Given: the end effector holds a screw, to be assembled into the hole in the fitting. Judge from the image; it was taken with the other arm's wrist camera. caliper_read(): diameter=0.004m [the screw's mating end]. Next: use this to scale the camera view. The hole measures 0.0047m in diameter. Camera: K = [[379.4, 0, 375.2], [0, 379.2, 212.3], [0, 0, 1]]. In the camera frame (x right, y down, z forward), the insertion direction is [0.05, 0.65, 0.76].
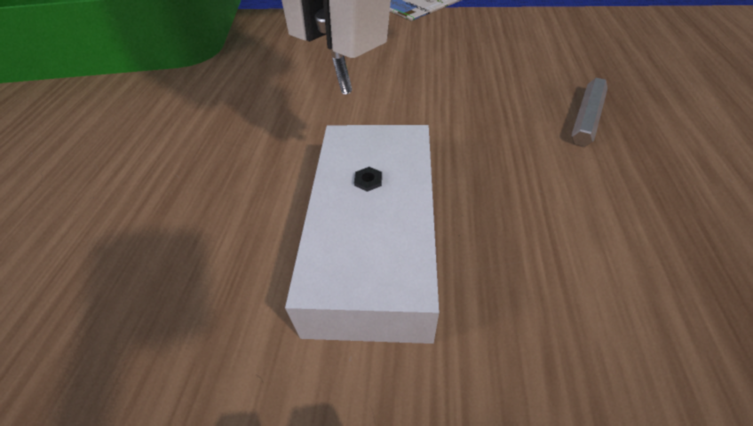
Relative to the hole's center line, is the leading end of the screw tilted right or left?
Right
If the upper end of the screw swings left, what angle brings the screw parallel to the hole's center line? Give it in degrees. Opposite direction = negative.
-6
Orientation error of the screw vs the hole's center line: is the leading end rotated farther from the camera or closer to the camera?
Farther
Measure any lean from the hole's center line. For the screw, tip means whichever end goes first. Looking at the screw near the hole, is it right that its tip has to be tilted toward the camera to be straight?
Yes
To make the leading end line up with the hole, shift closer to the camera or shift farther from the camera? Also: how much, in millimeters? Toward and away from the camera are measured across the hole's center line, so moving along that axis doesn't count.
24.4 mm closer
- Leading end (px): (346, 90)
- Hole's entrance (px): (368, 177)
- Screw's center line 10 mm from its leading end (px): (340, 66)
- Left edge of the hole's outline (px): (361, 177)
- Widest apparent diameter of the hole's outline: 13 px
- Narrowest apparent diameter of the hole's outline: 9 px
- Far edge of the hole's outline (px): (367, 172)
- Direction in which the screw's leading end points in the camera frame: [0.14, 0.55, 0.82]
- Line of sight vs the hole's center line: 46°
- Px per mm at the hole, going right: 2.8
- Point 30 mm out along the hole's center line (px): (361, 102)
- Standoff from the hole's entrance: 19.5 mm
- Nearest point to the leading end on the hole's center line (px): (364, 132)
